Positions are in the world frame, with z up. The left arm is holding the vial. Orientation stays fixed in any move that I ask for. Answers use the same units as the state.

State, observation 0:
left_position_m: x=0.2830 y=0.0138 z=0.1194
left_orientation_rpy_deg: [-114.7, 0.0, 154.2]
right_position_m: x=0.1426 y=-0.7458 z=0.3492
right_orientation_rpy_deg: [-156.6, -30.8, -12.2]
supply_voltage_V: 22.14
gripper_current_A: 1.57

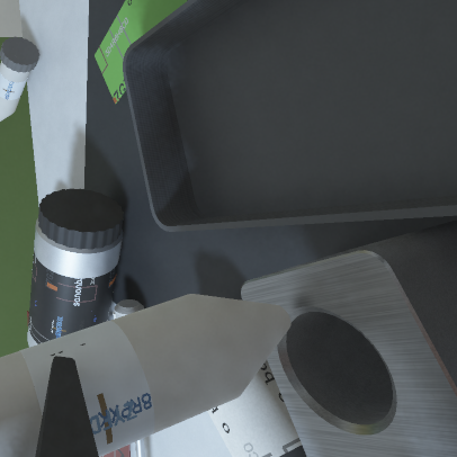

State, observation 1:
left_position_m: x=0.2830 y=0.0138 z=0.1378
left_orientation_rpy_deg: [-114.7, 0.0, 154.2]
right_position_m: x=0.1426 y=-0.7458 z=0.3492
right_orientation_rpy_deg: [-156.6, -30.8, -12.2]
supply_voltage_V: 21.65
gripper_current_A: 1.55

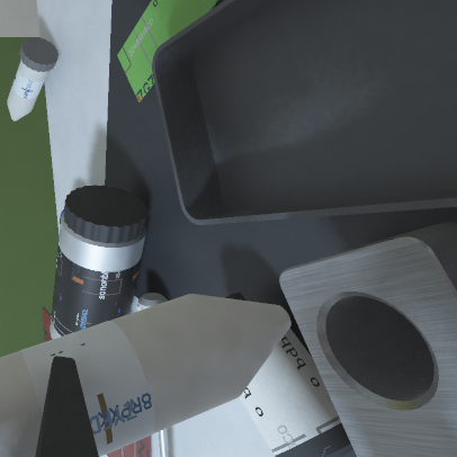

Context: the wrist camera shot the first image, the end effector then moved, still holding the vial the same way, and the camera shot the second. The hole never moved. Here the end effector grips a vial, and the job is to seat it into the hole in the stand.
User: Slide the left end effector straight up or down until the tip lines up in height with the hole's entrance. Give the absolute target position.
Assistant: x=0.2830 y=0.0138 z=0.1143

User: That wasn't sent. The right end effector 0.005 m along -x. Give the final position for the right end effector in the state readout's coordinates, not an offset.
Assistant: x=0.1376 y=-0.7458 z=0.3492
